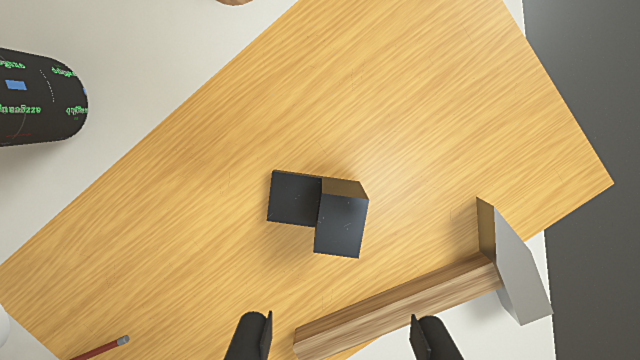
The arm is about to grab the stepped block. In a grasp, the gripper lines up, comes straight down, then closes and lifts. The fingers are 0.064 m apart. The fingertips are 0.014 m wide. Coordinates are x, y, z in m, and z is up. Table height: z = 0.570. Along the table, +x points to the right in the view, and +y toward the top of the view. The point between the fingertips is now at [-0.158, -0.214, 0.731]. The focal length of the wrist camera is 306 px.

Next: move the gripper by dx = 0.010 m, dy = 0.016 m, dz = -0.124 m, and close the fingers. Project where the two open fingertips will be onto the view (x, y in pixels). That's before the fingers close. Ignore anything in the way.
[307, 210] and [383, 211]

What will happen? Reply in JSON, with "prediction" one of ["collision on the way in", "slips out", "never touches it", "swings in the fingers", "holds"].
{"prediction": "holds"}
